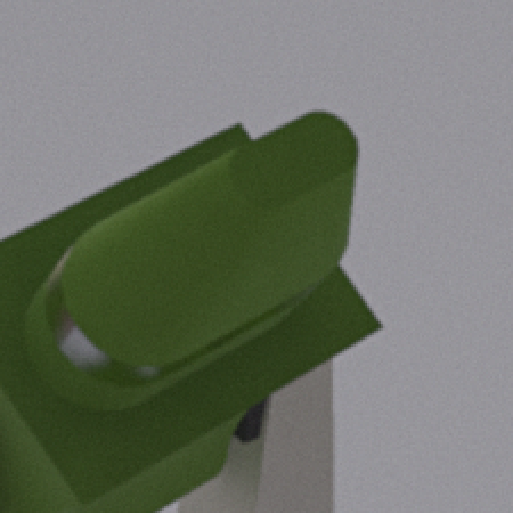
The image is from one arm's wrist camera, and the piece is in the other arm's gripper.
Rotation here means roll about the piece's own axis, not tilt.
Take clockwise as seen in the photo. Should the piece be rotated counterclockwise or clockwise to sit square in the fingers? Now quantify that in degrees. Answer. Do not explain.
8° clockwise
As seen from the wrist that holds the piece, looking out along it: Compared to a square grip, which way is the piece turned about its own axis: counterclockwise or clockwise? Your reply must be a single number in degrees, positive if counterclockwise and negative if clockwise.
-8
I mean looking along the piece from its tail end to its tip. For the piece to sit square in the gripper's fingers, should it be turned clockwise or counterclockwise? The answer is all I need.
counterclockwise
